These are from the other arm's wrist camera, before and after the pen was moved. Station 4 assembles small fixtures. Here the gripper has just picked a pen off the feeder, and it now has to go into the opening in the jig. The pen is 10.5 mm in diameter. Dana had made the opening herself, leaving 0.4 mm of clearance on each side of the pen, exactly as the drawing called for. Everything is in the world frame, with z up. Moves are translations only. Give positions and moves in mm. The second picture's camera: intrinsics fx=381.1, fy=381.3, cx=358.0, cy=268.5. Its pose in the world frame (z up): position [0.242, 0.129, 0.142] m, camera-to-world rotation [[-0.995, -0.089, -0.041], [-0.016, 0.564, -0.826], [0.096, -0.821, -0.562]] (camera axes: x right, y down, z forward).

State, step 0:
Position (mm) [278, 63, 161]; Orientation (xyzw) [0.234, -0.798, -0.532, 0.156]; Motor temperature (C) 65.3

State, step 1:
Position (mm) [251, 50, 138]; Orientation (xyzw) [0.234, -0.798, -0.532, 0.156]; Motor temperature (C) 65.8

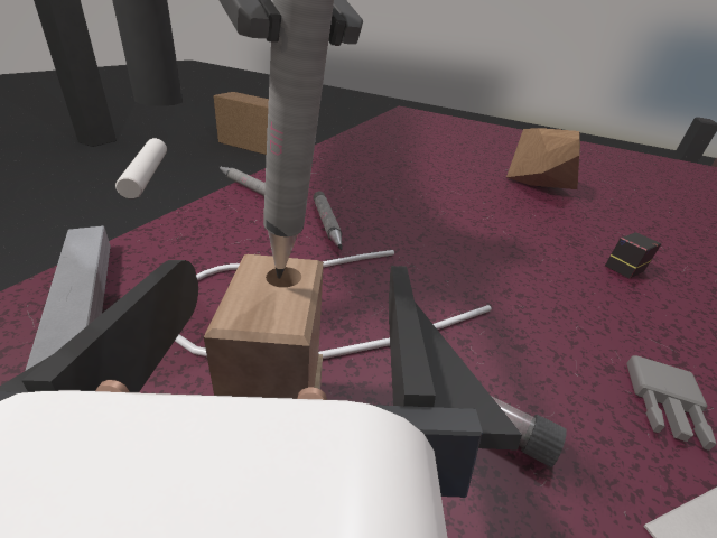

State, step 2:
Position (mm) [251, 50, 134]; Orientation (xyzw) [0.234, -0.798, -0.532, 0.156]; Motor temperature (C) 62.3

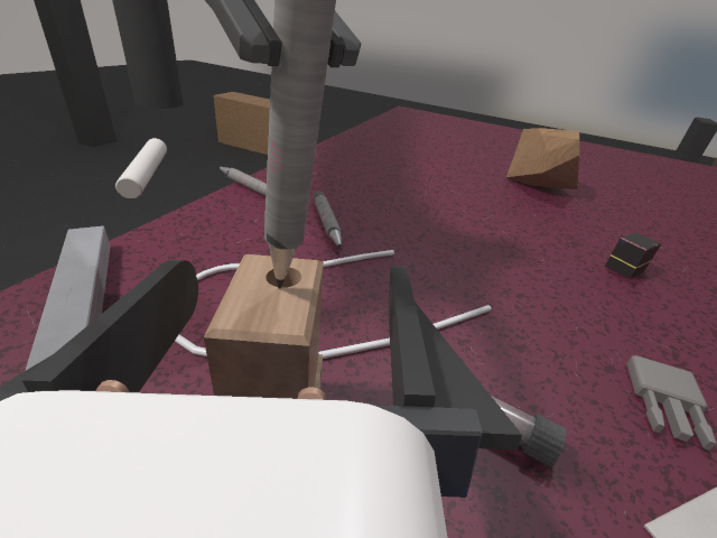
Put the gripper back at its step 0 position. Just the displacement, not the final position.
[27, 13, 27]

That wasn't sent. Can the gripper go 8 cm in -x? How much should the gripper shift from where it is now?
[-80, 0, 0]

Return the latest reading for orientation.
[0.234, -0.798, -0.532, 0.156]
